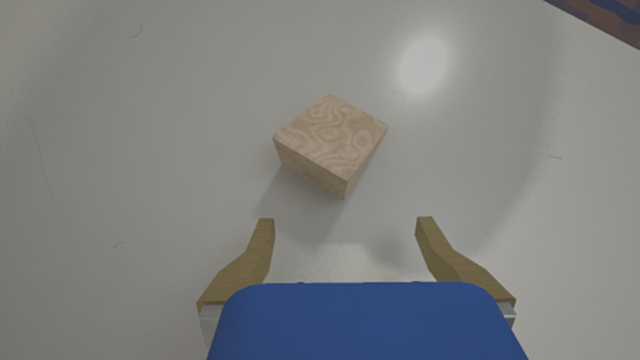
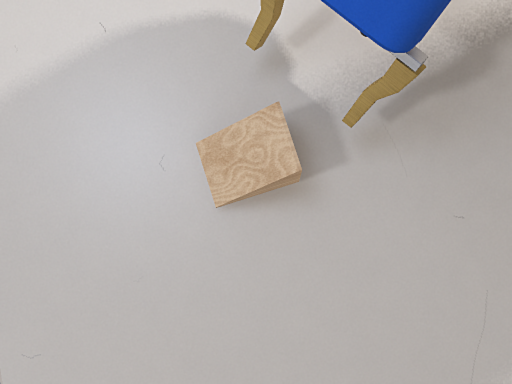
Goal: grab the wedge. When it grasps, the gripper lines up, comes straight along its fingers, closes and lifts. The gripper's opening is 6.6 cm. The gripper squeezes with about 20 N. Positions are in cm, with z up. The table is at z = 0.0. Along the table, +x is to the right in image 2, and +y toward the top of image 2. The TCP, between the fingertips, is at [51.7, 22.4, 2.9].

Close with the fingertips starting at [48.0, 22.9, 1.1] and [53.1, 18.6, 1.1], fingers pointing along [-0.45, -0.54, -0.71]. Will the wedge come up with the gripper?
No.
